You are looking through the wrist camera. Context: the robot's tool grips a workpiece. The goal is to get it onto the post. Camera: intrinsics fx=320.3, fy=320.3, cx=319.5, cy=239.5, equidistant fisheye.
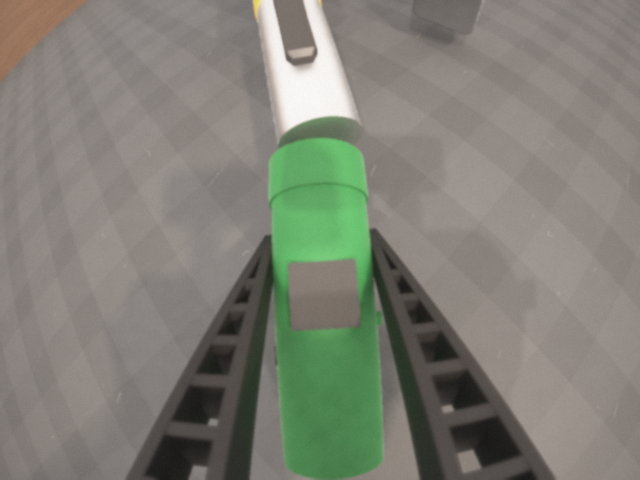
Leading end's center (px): [316, 163]
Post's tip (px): [320, 140]
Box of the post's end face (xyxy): [278, 115, 362, 160]
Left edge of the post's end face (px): [279, 149]
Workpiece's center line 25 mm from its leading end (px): [320, 240]
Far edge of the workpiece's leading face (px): [320, 183]
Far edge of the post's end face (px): [324, 158]
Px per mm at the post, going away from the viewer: 1.6
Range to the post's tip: 9.6 cm
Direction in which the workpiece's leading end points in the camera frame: [-0.06, -0.96, 0.26]
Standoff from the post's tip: 3.5 mm
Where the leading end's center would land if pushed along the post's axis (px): [314, 154]
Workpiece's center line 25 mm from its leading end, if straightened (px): [332, 240]
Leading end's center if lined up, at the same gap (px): [323, 150]

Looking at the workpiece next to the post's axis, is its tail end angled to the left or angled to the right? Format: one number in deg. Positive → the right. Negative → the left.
-7.7

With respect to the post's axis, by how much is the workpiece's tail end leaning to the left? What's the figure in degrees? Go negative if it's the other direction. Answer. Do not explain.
7.7

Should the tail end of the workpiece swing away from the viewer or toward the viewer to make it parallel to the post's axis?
Away

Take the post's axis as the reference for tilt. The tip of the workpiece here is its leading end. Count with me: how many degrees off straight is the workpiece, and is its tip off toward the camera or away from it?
4.6 degrees, away from the camera.

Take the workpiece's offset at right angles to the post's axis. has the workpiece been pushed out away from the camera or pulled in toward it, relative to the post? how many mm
pushed out away from the camera, 8.1 mm

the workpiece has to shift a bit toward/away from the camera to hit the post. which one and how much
toward, 8.1 mm
